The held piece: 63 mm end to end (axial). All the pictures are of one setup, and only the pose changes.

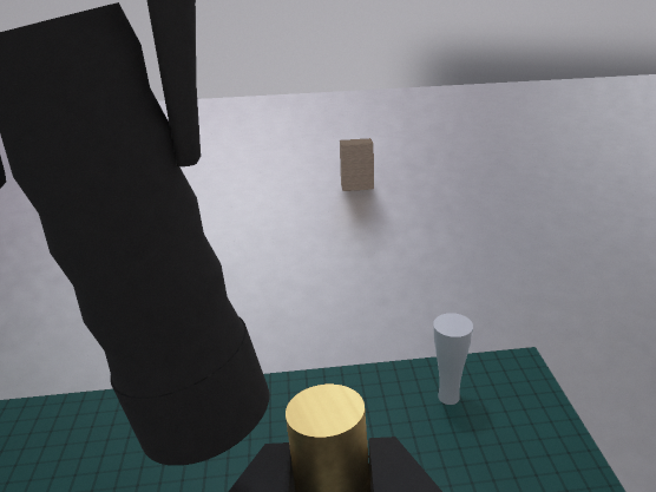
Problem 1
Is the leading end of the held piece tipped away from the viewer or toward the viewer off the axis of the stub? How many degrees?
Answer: 0.0°
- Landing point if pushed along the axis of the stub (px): [209, 430]

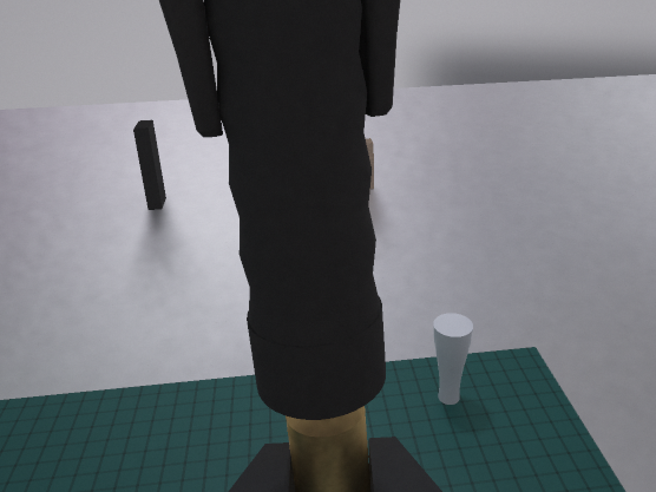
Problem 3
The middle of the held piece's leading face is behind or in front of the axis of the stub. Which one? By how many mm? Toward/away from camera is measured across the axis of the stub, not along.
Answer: 0.0 mm
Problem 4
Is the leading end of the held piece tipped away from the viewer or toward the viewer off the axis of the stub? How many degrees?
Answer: 0.0°
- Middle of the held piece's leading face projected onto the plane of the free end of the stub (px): [325, 409]

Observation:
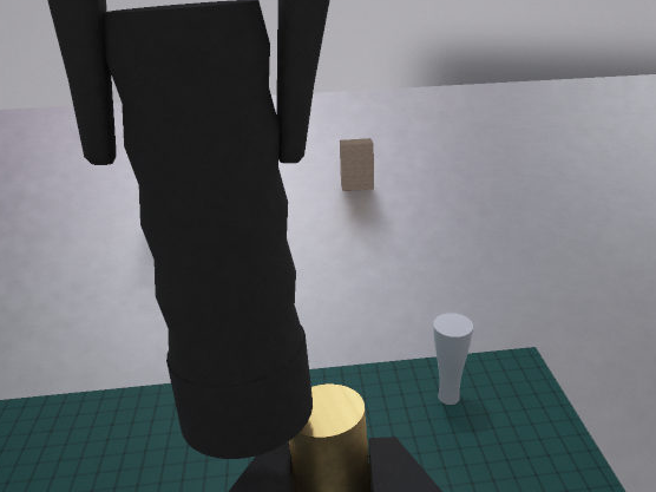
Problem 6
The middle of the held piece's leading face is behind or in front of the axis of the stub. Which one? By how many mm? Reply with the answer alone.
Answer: In front, 0.9 mm
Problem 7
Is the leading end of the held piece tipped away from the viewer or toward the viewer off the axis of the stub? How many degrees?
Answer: 0.0°
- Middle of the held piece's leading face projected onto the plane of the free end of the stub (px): [250, 426]

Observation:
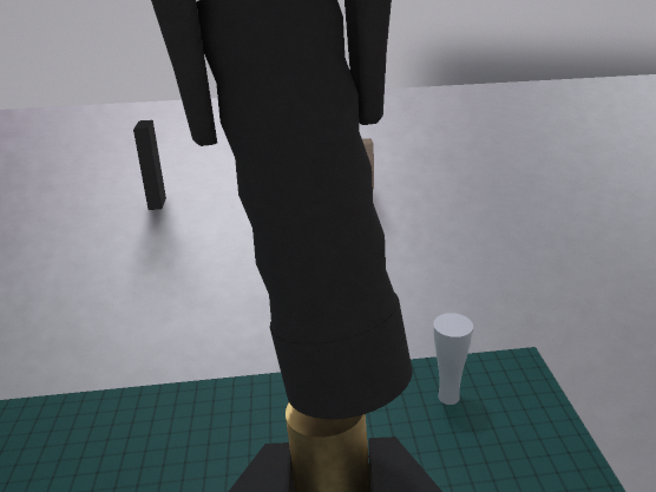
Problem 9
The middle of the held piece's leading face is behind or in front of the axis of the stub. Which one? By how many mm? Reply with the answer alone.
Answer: Behind, 0.6 mm
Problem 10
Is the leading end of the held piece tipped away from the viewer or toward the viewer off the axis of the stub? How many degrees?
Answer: Toward, 6.2°
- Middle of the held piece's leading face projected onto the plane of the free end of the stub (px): [351, 403]

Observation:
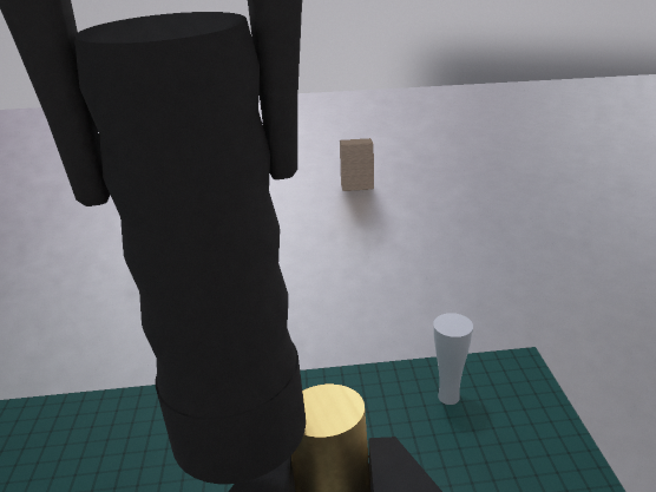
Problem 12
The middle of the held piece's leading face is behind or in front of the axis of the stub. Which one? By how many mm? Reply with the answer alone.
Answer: In front, 2.8 mm
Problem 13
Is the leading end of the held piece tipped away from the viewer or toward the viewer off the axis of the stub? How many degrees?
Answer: Away, 5.6°
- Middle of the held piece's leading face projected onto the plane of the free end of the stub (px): [241, 436]

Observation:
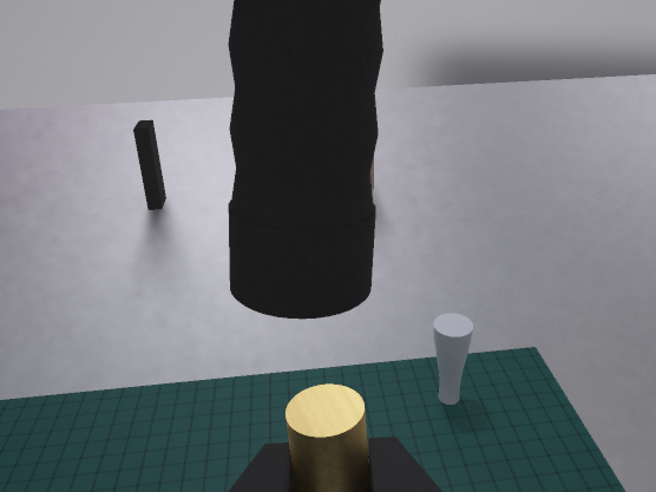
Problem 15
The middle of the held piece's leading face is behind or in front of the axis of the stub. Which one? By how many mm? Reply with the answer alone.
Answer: In front, 1.5 mm
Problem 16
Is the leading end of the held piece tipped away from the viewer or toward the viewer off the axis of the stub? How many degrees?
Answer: Toward, 2.0°
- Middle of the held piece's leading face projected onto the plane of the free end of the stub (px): [315, 416]
